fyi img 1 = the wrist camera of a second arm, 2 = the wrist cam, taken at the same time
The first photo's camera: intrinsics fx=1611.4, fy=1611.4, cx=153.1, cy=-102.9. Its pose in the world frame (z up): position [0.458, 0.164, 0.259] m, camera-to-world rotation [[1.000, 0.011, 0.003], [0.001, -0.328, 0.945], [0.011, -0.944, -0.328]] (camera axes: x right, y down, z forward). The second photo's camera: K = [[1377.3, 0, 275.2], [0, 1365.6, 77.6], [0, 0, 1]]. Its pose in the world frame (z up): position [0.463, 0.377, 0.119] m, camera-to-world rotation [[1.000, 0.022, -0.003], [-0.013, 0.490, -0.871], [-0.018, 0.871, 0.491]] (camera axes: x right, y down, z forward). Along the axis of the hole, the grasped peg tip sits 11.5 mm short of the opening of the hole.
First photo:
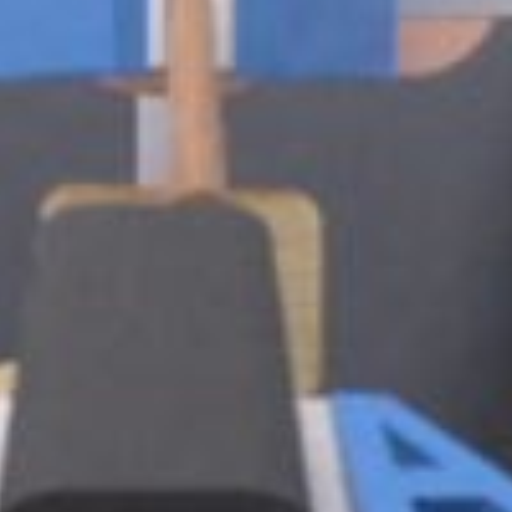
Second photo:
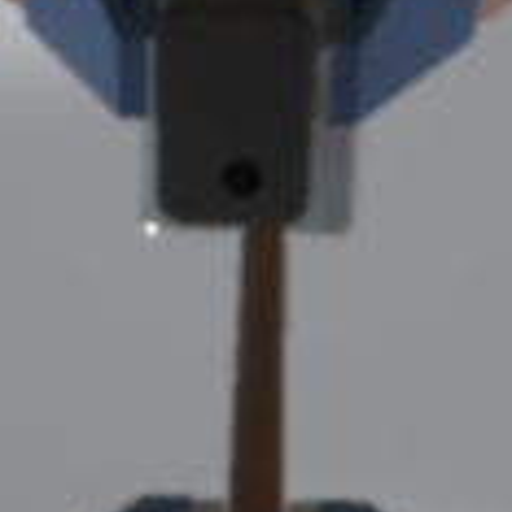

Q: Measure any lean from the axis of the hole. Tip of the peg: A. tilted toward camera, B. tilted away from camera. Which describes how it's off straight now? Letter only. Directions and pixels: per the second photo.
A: A
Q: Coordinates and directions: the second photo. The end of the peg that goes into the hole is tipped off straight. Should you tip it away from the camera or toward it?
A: away
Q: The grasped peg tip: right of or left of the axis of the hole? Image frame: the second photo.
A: Right
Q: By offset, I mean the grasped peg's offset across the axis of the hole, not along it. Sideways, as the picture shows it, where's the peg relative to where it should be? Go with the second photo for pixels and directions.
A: Too far right
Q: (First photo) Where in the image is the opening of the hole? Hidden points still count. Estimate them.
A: (168, 286)
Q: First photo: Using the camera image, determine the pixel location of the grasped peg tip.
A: (199, 211)
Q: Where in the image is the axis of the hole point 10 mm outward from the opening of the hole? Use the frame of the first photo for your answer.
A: (166, 219)
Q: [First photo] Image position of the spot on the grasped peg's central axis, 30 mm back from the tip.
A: (192, 49)
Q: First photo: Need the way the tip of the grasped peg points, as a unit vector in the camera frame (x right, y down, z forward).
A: [0.00, 0.32, -0.95]
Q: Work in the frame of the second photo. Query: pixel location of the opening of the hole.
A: (241, 178)
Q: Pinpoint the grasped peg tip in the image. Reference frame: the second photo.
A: (263, 237)
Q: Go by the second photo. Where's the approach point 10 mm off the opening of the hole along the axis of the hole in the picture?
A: (238, 229)
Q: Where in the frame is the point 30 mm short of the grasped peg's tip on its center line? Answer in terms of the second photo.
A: (256, 465)
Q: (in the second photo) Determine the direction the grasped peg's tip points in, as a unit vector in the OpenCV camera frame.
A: [0.01, -0.48, 0.88]
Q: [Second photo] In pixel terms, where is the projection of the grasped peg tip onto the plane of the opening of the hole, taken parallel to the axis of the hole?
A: (265, 177)
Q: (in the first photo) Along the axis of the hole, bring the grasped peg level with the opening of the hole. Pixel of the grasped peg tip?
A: (204, 288)
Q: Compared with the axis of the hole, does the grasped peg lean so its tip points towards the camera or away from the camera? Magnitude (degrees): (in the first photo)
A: Away, 3 degrees
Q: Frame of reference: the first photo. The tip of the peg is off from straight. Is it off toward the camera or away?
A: away
